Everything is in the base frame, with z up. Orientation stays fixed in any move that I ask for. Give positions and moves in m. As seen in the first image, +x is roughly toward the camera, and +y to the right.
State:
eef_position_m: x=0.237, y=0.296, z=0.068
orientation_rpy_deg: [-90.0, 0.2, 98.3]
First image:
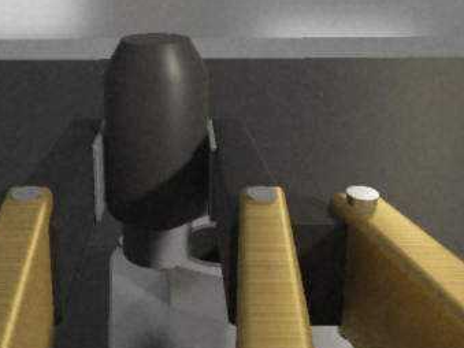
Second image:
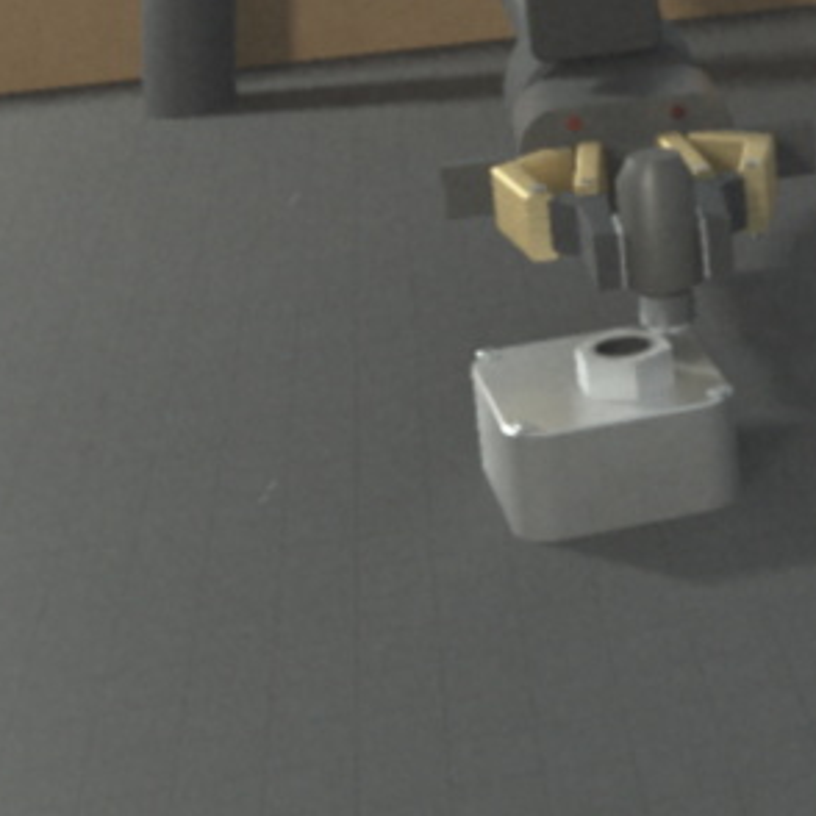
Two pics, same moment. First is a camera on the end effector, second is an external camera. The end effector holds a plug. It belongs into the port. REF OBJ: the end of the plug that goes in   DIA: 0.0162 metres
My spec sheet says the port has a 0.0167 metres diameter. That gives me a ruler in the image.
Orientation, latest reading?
[-90.0, 0.2, 98.3]
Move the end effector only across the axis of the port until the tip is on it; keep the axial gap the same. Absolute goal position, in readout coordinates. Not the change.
x=0.227, y=0.309, z=0.068
